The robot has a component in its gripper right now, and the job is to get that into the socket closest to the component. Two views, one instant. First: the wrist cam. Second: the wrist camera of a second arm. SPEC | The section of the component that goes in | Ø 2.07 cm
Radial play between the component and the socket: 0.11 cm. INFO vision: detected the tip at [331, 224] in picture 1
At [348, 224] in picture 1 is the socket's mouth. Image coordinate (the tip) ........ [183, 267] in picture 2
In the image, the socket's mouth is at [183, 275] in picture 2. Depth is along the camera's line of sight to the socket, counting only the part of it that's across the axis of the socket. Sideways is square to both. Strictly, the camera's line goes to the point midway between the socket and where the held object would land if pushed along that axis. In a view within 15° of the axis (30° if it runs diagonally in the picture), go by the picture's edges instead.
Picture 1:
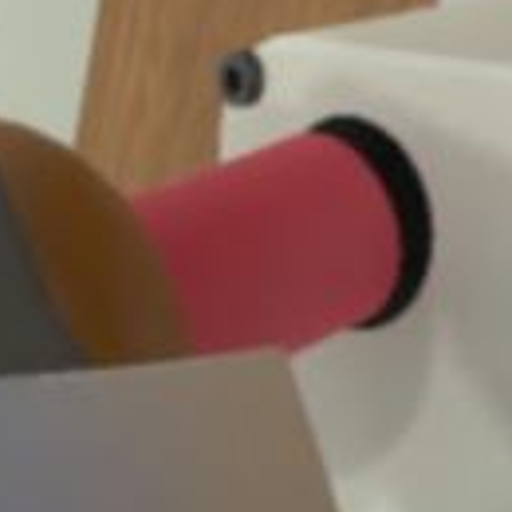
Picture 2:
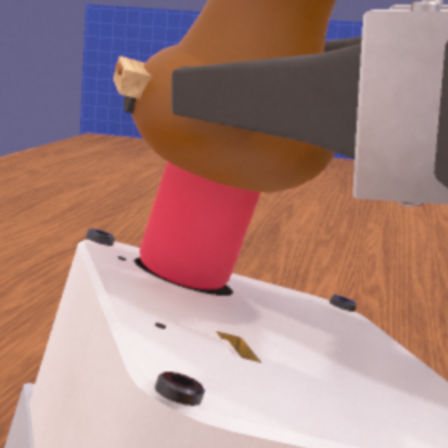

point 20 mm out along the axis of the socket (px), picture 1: [182, 272]
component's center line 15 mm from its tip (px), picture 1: [203, 281]
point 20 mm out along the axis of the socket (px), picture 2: [212, 189]
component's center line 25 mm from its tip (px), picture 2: [219, 160]
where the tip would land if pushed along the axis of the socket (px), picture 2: [181, 274]
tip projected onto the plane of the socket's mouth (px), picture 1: [344, 220]
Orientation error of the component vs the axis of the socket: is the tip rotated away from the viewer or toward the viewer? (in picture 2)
away
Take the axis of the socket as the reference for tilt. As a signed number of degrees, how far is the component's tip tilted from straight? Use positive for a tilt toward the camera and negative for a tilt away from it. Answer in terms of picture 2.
-10°
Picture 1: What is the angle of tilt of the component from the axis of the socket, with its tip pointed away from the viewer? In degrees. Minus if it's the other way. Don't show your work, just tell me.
-7
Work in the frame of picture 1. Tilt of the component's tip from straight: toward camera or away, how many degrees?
Toward, 7°
